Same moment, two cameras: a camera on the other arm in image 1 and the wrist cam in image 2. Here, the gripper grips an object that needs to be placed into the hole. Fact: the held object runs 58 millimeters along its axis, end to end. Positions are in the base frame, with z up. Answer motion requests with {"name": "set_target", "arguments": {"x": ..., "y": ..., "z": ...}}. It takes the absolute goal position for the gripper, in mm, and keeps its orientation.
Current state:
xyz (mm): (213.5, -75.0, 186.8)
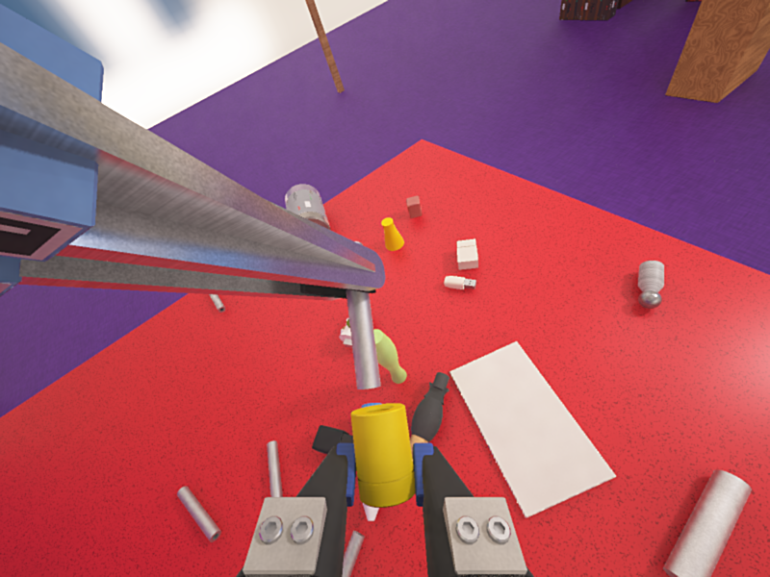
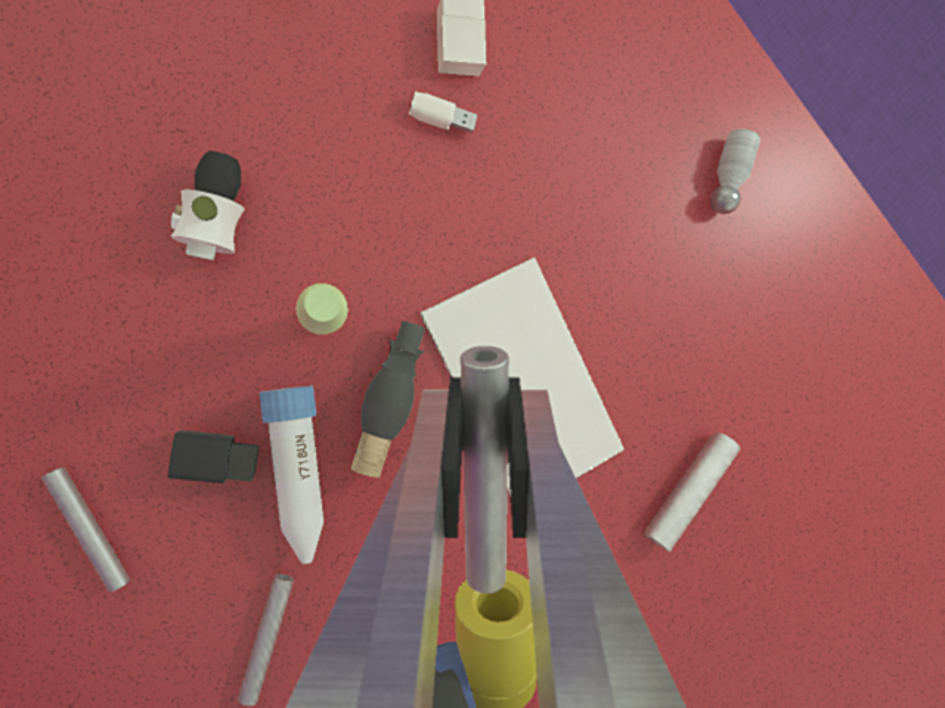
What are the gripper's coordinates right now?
(213.5, -75.0, 186.8)
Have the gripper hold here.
{"name": "set_target", "arguments": {"x": 213.5, "y": -75.0, "z": 186.8}}
